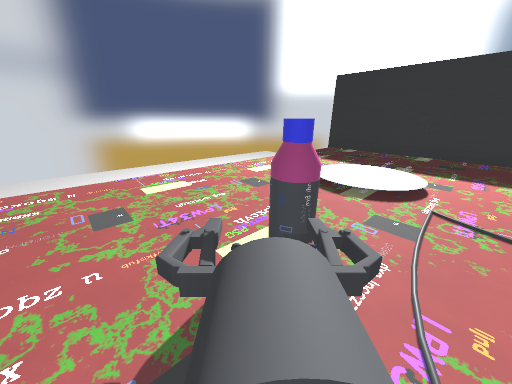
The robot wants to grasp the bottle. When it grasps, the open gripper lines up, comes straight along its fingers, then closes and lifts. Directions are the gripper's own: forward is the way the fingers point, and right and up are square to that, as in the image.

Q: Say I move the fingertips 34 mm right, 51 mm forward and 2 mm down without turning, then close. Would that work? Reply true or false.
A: true

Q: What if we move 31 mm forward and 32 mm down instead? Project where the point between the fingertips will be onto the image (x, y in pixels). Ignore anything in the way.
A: [262, 237]

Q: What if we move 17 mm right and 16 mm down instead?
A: [285, 240]

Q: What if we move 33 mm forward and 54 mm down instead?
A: [261, 255]

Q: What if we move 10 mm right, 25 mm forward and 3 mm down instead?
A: [274, 212]
